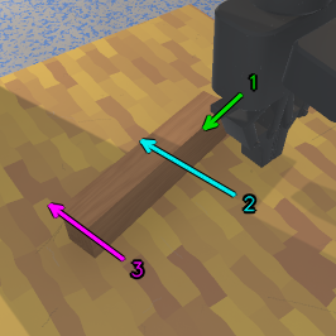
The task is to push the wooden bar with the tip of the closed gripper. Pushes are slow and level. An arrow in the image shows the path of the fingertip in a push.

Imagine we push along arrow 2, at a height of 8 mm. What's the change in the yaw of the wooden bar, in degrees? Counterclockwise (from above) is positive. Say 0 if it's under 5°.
30
